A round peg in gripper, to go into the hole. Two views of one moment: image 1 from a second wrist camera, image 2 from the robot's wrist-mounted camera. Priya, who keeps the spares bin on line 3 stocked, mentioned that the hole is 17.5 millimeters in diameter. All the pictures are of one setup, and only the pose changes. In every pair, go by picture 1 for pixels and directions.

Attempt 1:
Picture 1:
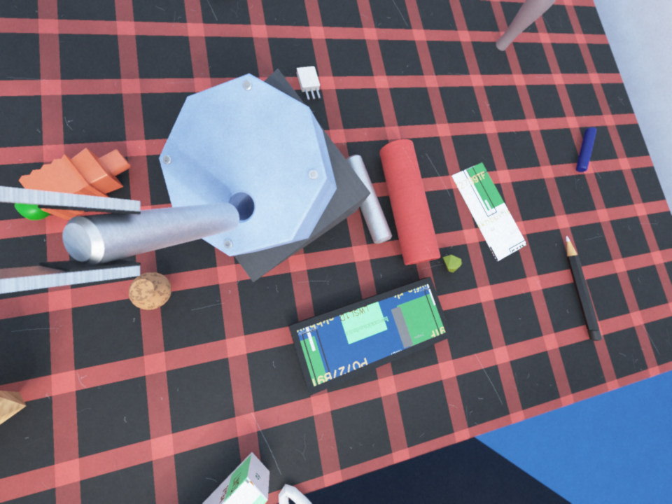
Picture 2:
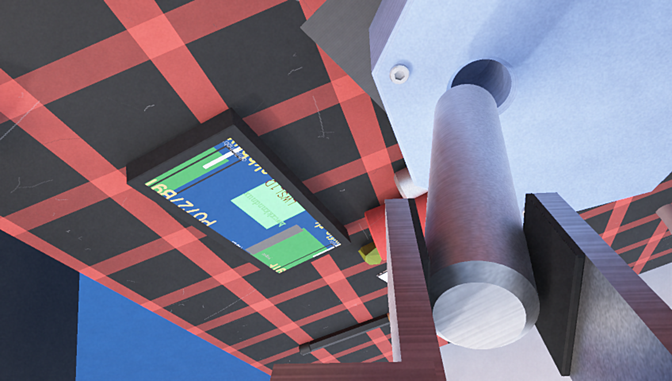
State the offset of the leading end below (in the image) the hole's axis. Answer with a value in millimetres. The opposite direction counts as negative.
7.0
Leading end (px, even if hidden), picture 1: (228,216)
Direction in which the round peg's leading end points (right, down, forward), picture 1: [0.26, -0.22, 0.94]

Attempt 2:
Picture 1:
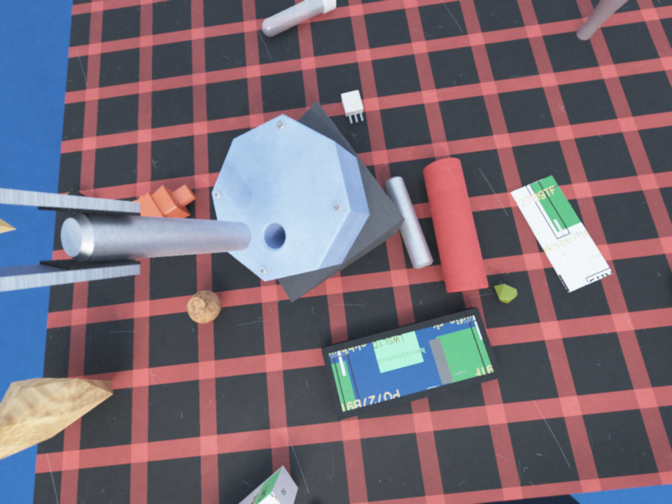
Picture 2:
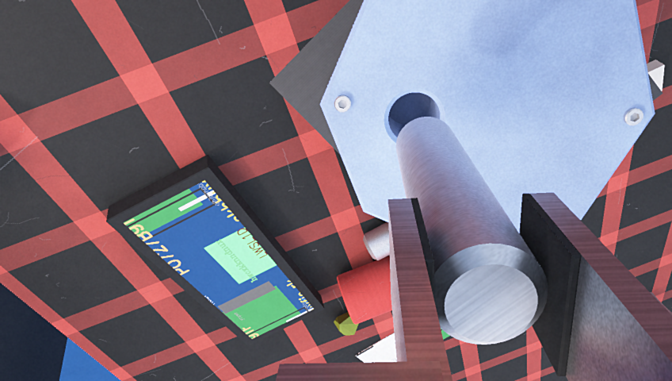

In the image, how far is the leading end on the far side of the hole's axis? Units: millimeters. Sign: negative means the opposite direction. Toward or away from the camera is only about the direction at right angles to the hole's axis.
0.0

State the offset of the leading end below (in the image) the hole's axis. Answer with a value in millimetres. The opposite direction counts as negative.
0.0
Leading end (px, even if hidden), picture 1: (242,236)
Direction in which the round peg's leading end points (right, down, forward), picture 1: [0.39, -0.06, 0.92]

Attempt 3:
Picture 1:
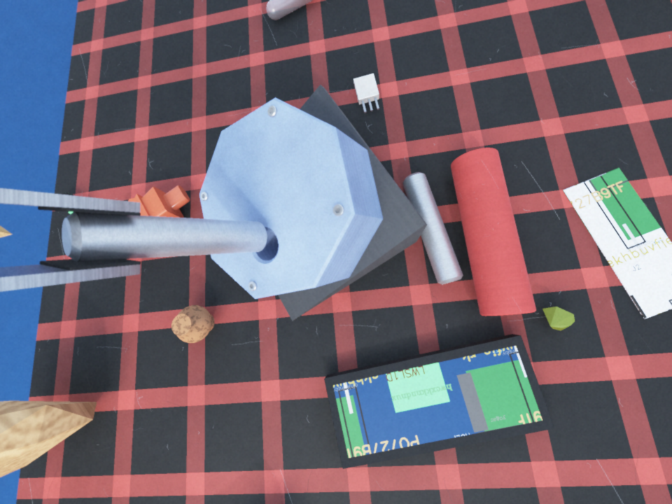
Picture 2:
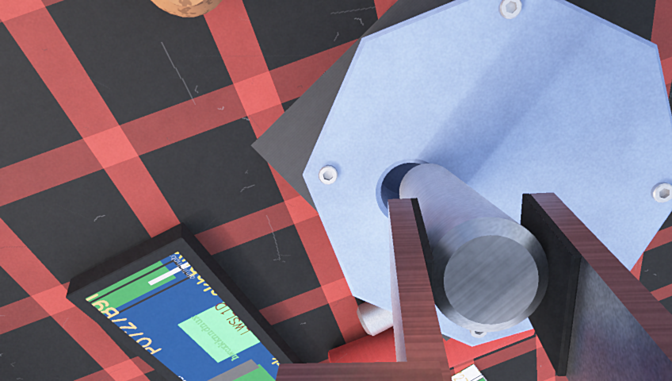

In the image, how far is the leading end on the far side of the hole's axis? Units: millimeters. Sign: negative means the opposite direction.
0.7

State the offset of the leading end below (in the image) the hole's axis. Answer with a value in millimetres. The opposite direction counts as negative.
-4.7
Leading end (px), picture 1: (259,236)
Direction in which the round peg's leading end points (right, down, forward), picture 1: [0.59, -0.04, 0.81]

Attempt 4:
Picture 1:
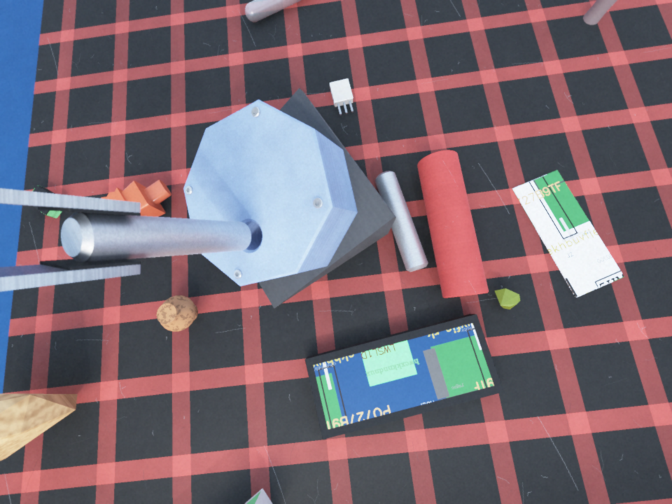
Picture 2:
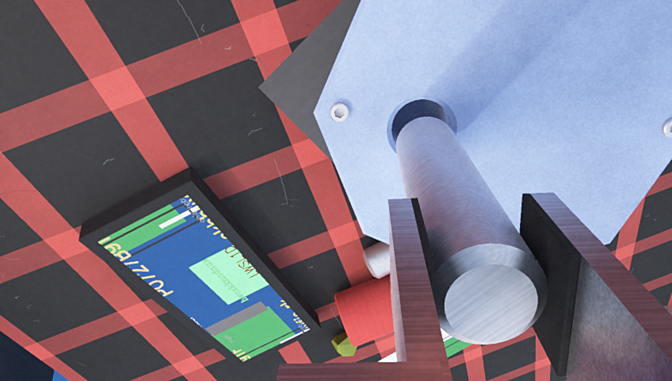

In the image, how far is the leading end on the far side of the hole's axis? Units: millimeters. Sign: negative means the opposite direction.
-1.9

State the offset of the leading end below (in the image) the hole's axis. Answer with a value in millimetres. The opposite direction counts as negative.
0.2
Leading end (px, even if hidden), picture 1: (242,236)
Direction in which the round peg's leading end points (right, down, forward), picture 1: [0.39, -0.06, 0.92]

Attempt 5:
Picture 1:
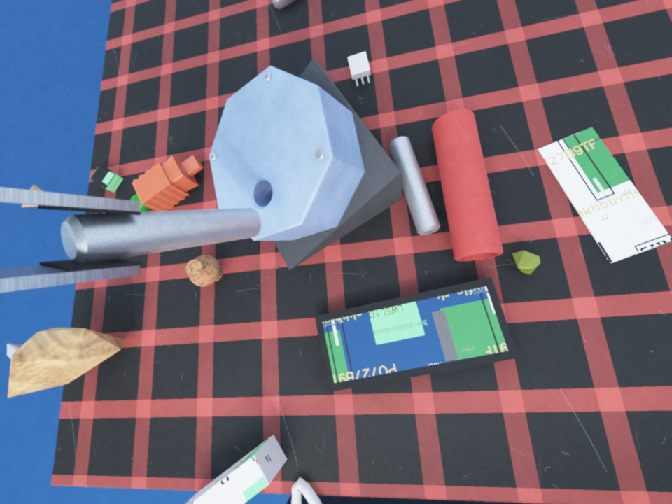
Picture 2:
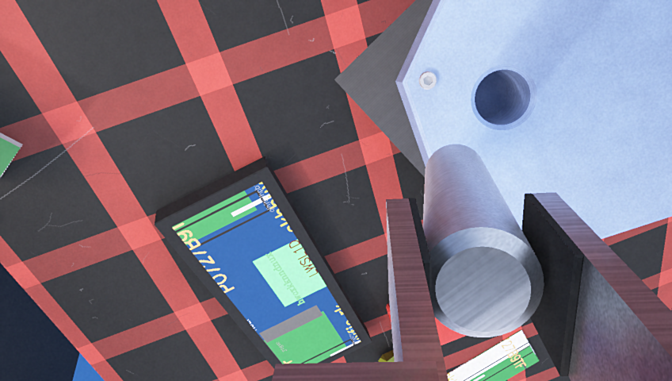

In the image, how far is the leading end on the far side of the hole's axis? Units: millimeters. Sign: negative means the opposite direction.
-20.0

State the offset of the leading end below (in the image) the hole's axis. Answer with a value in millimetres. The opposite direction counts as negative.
17.9
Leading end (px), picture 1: (253,222)
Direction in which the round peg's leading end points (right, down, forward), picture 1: [0.52, -0.16, 0.84]

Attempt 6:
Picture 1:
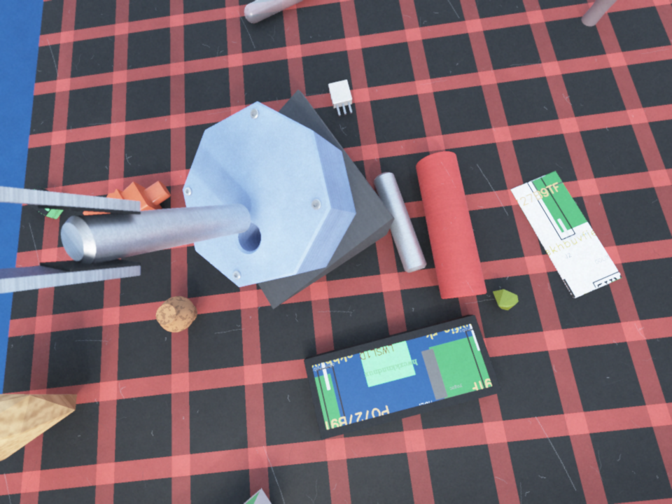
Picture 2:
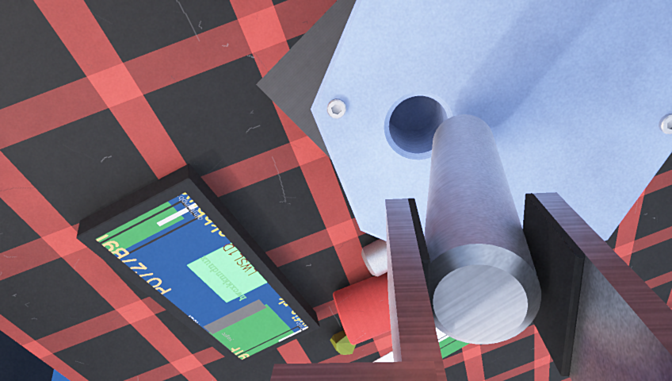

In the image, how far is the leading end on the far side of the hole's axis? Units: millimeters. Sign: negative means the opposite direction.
-3.0

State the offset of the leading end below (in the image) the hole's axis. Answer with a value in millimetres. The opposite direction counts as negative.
-11.0
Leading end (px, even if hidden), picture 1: (241,217)
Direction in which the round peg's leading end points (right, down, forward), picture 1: [0.39, -0.21, 0.90]
